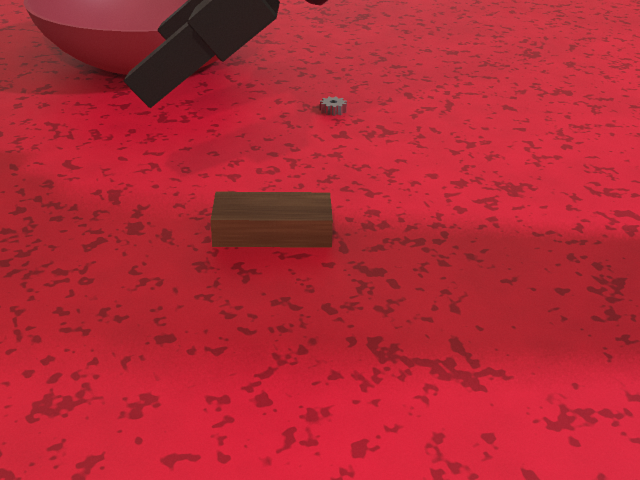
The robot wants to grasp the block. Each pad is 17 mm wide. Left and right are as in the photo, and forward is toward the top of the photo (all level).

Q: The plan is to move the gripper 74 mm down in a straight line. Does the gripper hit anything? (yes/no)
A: no
